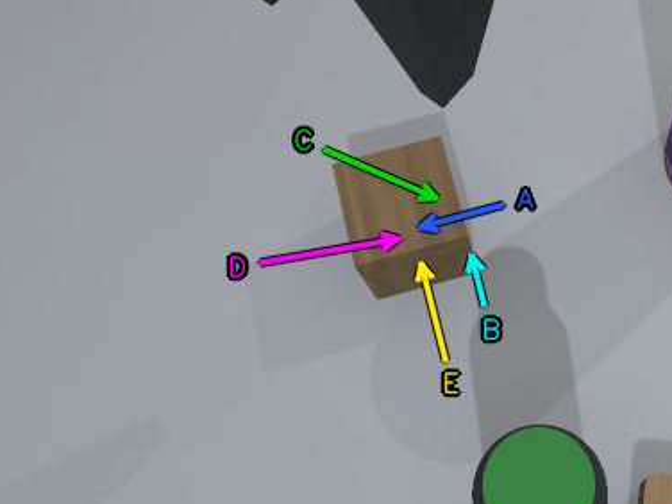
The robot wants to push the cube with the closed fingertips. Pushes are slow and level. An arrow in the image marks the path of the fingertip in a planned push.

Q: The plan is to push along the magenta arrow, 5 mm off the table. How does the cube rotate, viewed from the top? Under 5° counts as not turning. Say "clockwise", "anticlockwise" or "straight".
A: straight
